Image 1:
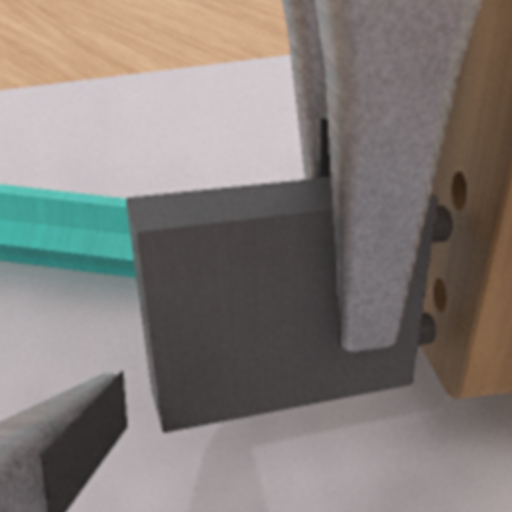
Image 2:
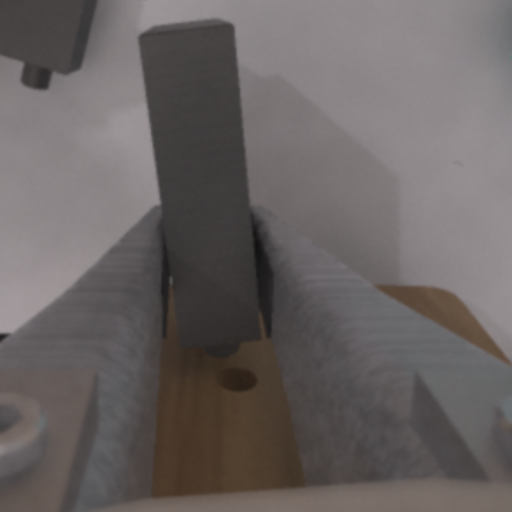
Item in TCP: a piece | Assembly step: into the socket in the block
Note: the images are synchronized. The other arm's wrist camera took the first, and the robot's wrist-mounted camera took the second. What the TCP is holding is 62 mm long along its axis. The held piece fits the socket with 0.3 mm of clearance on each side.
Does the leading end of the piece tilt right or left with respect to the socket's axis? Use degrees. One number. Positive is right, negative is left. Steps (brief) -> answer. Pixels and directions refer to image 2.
Leading end at (218, 318)
50 mm back along its center line: (193, 90)
If it were straight, that would be at (222, 88)
The difference has a component of 29.1 px left
At about 5.15 px/mm, that's 29.1 / 5.15 = 5.7 mm
Its rear end leans asin(5.7 / 50) = 7° that way, so its leading end points right
Answer: 7

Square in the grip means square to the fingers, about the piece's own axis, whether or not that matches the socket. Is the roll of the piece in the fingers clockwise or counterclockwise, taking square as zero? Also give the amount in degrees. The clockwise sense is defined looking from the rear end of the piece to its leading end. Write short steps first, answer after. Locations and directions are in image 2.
Across its leading end, its midline runs from (202, 320) to (234, 316)
Square in the fingers, that would run from (202, 320) to (234, 316)
So it's rolled about 0°
Answer: 0°

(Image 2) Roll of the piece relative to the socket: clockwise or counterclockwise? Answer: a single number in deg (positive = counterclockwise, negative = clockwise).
4

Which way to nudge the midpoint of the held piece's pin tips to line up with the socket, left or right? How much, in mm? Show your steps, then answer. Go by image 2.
Leading end at (218, 318), socket at (235, 344)
Gap along the axis ≈ 3.1 mm
Pushed straight in, it lands at (218, 331)
Its miss has a component of 17.8 px left
Scale that way ≈ 4.62 px/mm
Offset = 17.8 / 4.62 = 3.9 mm
Answer: 3.9 mm right

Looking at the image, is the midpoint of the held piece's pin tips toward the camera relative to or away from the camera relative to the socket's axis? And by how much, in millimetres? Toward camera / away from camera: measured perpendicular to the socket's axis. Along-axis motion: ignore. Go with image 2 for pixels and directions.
5.4 mm away

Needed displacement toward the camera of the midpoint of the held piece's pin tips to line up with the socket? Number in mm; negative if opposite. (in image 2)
5.4
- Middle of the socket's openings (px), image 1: (448, 245)
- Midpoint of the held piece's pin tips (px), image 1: (437, 278)
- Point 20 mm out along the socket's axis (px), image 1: (359, 252)
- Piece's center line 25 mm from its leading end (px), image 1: (328, 294)
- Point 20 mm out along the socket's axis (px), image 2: (238, 257)
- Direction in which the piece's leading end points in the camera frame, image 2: [0.12, 0.94, 0.31]
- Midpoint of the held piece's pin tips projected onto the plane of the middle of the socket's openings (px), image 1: (450, 276)
